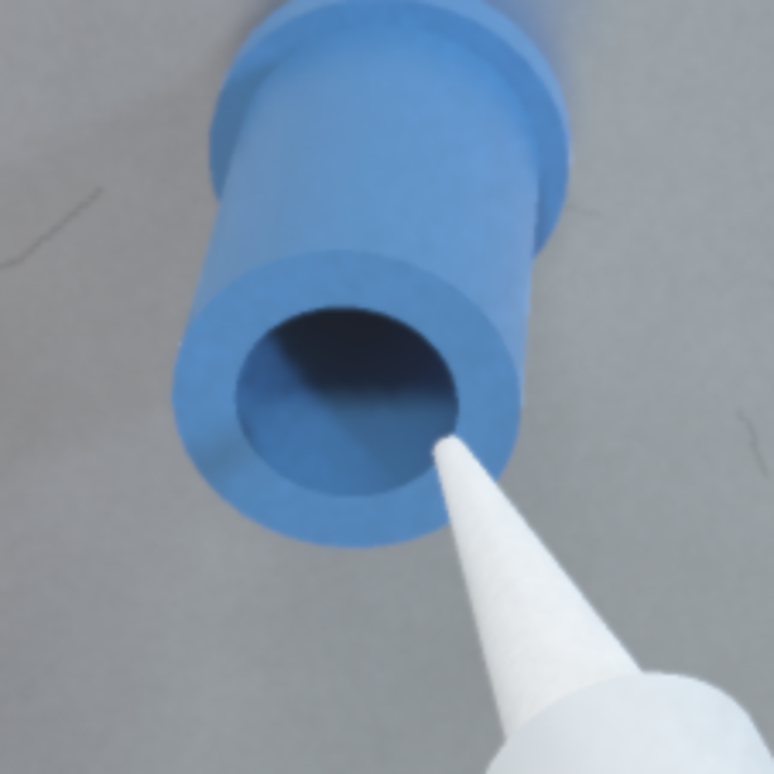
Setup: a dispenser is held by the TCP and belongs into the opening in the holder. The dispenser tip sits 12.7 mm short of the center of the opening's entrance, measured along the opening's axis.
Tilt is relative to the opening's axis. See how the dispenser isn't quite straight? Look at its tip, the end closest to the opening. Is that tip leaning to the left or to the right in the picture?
Left
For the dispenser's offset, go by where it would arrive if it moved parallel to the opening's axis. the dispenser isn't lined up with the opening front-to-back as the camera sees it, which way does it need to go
back, away from the camera
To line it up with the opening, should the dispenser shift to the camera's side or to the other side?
the other side
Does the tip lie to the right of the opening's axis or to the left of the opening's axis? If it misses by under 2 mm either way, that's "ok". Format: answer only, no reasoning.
right
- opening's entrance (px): (347, 403)
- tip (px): (449, 450)
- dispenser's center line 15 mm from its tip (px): (522, 601)
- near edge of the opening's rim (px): (360, 307)
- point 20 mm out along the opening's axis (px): (312, 599)
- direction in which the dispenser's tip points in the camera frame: [-0.35, -0.46, 0.82]
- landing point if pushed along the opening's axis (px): (462, 334)
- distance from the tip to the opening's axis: 8.2 mm
